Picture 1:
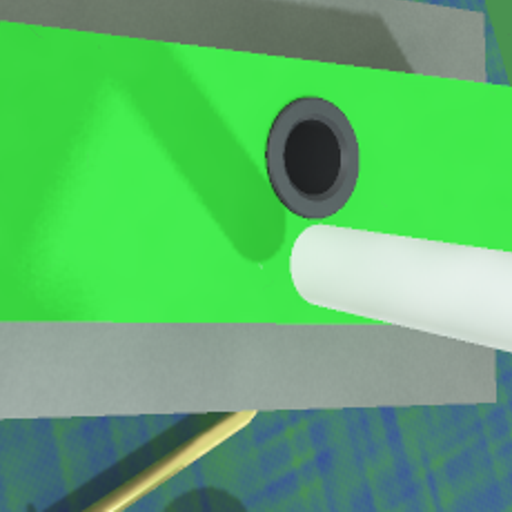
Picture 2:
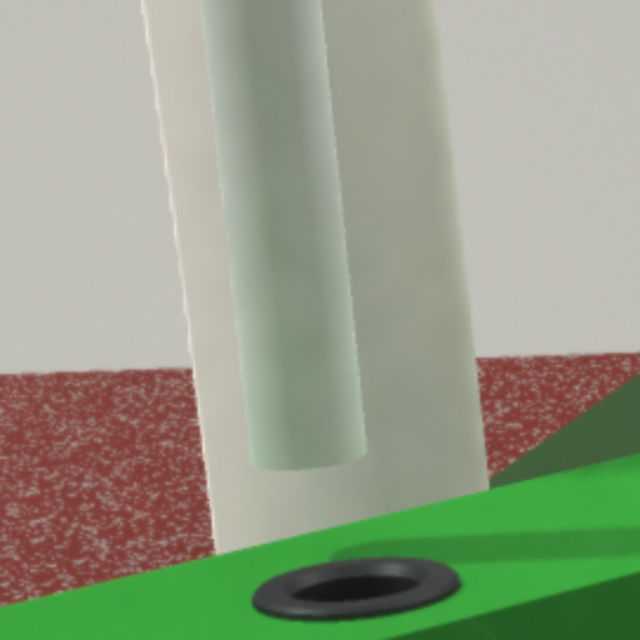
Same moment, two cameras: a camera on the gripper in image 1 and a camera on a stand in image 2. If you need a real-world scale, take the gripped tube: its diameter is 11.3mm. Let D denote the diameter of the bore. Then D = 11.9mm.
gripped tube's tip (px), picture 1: (320, 264)
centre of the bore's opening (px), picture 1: (316, 157)
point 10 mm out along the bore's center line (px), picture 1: (354, 159)
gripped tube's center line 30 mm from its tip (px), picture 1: (460, 291)
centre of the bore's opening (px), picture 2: (354, 582)
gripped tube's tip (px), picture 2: (308, 457)
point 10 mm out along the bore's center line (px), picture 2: (343, 476)
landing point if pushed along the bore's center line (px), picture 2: (318, 545)
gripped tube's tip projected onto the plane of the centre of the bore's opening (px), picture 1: (286, 257)

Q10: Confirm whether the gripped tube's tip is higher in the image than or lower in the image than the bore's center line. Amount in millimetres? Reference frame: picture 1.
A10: lower, 16 mm

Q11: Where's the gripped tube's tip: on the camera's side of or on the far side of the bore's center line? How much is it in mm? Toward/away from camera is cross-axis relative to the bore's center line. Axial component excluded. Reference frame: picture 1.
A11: camera's side, 5 mm

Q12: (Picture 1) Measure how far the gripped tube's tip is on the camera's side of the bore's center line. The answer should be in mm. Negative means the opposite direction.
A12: +5

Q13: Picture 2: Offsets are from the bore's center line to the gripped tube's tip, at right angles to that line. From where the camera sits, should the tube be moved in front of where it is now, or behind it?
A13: in front

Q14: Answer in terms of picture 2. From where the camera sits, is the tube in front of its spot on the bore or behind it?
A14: behind
